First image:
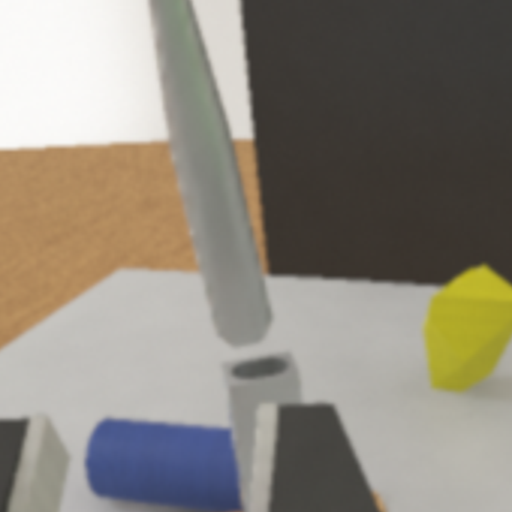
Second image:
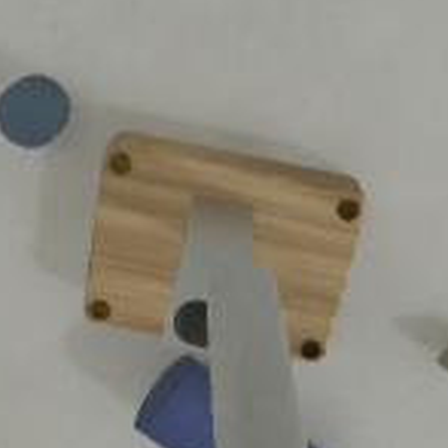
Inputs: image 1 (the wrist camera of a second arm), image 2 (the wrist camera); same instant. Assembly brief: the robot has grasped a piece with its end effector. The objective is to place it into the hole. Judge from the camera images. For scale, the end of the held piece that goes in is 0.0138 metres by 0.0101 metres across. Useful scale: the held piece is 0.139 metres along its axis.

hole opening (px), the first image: (259, 368)
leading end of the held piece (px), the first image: (247, 341)
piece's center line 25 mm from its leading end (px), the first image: (223, 238)
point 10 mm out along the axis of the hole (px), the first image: (255, 332)
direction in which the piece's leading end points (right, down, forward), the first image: [0.18, 0.89, 0.43]
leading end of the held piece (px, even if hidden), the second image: (239, 274)
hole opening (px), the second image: (206, 325)
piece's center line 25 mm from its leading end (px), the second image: (248, 344)
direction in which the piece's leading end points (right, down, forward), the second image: [-0.07, -0.52, 0.85]
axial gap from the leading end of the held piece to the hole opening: 17.1 mm
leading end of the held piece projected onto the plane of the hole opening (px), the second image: (241, 243)
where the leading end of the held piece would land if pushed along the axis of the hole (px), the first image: (256, 406)
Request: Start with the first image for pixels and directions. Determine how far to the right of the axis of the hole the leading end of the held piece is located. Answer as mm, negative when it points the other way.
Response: -2.0
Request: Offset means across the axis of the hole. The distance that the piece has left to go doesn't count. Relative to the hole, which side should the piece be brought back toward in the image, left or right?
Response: Right
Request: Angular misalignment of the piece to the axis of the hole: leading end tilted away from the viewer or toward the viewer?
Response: toward
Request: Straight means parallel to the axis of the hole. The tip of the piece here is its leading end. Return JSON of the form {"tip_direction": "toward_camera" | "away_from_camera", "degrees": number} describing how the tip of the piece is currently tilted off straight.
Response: {"tip_direction": "toward_camera", "degrees": 4}
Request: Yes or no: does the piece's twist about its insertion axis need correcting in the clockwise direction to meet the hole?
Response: No
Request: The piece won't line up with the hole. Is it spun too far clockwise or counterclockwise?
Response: It's spun 8° too far clockwise.
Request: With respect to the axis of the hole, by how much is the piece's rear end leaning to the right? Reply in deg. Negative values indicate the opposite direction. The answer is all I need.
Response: -6
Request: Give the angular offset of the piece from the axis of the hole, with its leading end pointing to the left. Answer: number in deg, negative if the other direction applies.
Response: -6
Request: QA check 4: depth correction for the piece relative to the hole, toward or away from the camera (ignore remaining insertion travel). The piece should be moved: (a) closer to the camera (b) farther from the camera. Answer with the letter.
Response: b
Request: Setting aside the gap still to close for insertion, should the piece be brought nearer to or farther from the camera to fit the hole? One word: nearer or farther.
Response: farther
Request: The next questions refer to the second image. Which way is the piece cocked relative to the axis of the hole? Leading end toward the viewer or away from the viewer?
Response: toward
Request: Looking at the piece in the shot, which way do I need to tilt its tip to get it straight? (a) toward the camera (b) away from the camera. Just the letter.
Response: b
